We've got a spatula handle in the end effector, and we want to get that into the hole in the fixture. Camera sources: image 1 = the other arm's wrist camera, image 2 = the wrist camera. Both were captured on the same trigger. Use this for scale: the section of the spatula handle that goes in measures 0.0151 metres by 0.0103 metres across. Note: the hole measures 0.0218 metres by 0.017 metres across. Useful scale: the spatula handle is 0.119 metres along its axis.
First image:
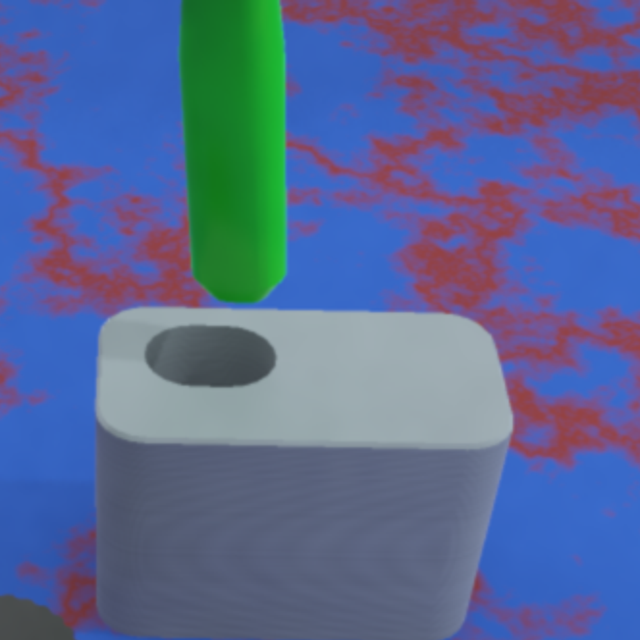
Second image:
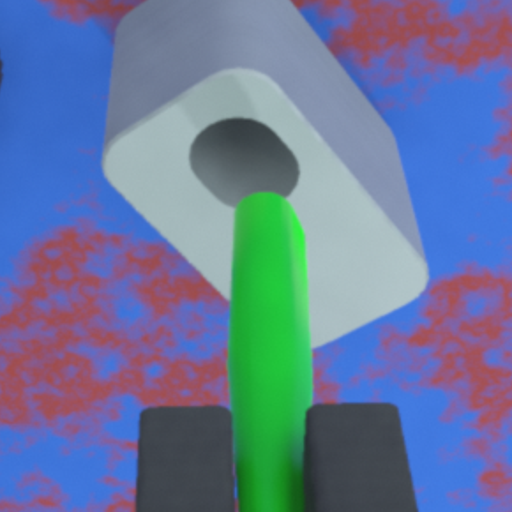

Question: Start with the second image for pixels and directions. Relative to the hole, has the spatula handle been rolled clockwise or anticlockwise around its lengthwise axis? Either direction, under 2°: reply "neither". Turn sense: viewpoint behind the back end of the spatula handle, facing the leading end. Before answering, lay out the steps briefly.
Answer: Across its leading end, its midline runs from [253, 219] to [286, 209]
Matched to the hole, that would run from [254, 222] to [284, 206]
So it's rolled about 13° clockwise
So: Clockwise
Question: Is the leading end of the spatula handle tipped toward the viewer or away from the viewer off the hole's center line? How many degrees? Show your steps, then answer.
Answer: If it were straight, the spatula handle would be seen about 40° from end-on
It's seen about 35° from end-on
Its back end leans 40 - 35 = 5° toward the viewer, so its leading end points away from the viewer
So: Away, 5°
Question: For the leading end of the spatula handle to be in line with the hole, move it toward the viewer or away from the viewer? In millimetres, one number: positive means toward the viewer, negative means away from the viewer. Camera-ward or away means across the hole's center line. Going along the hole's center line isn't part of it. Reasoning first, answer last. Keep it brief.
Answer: The second image: leading end at [269, 214], hole at [244, 165]
The first image: leading end at [239, 292], hole at [210, 355]
Let g be the gap along the axis, d the offset away from the second image's camera, and s the offset to the right in the second image
s ≈ 3.7 mm
In the second image it looks 8.7 mm out along the axis: 0.6 g + 0.8 d - 0.01 s = 8.7
In the first image it looks 10.2 mm out along the axis: 0.81 g - 0.27 d + 0.52 s = 10.2
Solving: g = 11.1 mm, d = 2.6 mm
So: 2.6
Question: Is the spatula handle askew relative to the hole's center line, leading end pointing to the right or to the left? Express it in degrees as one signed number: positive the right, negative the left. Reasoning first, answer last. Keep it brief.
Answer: Leading end at [269, 214]
50 mm back along its center line: [270, 431]
If it were straight, that would be at [291, 451]
The difference has a component of 19.3 px to the left
At about 7.47 px/mm, that's 19.3 / 7.47 = 2.6 mm
Its back end leans asin(2.6 / 50) = 3° that way, so its leading end points to the right
So: 3
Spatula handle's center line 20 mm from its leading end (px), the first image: [235, 177]
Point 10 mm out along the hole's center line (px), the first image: [213, 303]
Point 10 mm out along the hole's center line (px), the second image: [246, 200]
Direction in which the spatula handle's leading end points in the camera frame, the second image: [0.07, -0.56, 0.83]
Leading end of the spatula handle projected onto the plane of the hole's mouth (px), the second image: [266, 175]
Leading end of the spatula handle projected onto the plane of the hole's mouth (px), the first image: [235, 349]
